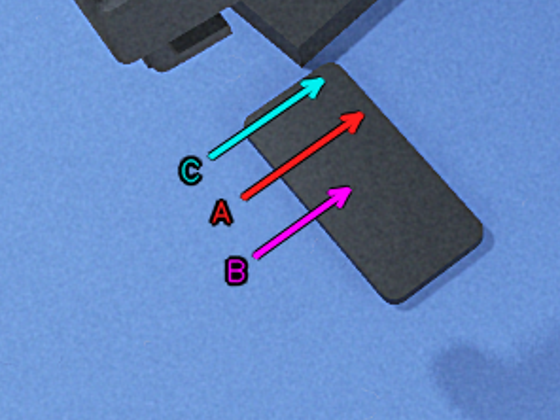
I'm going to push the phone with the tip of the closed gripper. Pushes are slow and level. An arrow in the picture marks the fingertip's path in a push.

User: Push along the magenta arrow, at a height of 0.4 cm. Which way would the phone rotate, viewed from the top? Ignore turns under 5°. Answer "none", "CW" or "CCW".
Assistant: none
